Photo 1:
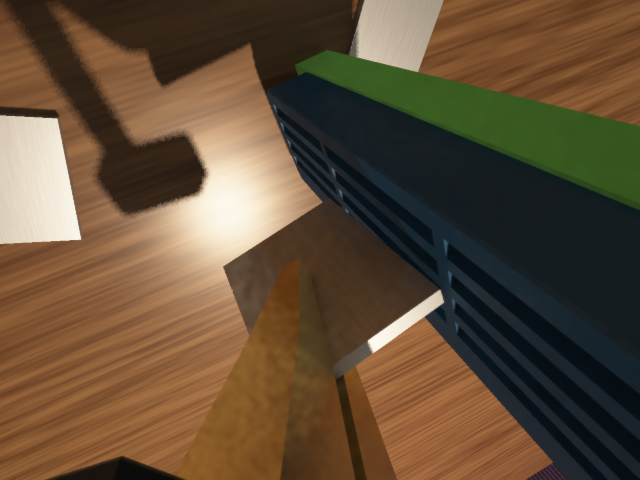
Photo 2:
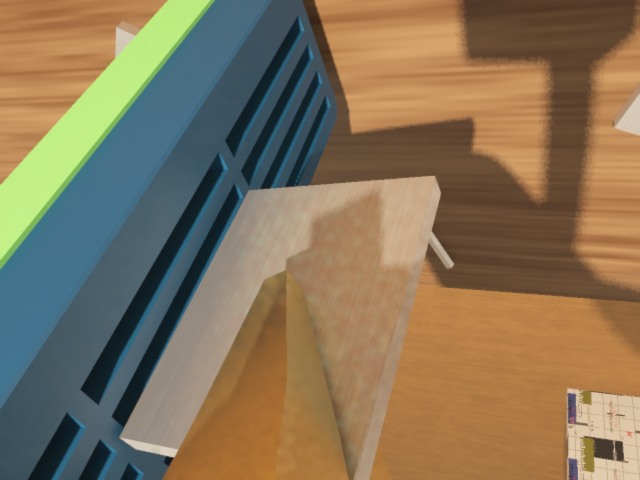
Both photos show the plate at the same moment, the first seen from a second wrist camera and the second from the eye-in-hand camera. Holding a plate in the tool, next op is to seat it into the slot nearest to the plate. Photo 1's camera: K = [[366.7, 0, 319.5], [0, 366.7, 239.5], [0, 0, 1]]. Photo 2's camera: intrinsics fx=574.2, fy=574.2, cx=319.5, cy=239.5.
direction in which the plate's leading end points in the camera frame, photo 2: [-0.87, 0.02, 0.48]
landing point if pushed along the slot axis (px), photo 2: [187, 302]
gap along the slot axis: 3.3 mm
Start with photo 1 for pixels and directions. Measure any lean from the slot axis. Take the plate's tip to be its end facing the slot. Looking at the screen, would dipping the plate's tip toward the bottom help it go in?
Yes
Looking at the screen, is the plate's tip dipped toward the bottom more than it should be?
No
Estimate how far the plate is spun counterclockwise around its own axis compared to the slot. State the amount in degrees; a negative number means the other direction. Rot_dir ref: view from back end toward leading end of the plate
2
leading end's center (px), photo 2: [199, 302]
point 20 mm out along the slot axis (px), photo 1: [330, 261]
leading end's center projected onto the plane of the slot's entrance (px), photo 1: [383, 234]
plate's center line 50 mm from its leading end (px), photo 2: [401, 310]
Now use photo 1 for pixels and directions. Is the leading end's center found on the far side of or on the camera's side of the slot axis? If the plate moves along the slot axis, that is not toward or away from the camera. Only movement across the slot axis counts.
camera's side
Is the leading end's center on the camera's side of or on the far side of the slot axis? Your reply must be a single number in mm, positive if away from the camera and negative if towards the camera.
-3.2
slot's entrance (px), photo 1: [380, 234]
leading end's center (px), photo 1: [375, 239]
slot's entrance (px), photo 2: [189, 288]
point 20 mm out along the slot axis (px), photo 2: [263, 289]
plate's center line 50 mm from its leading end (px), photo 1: [249, 323]
